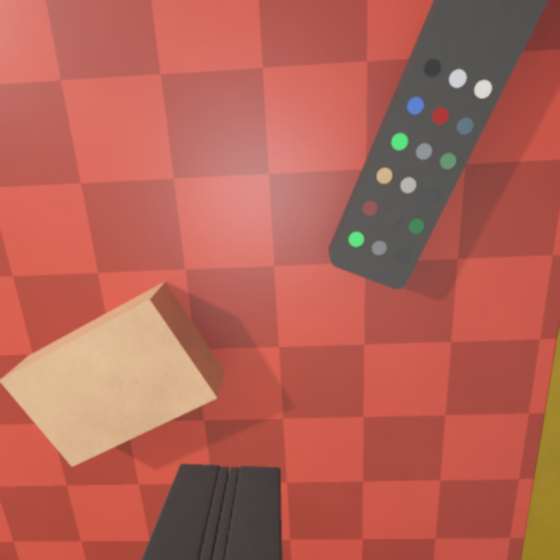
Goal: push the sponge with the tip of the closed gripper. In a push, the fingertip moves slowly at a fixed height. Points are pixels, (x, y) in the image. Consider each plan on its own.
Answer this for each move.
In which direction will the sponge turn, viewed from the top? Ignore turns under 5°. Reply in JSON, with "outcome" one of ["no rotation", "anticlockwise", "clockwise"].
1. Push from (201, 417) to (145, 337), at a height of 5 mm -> {"outcome": "anticlockwise"}
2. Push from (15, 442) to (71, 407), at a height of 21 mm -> {"outcome": "no rotation"}
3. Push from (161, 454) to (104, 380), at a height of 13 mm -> {"outcome": "clockwise"}
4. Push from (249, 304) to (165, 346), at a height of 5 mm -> {"outcome": "no rotation"}
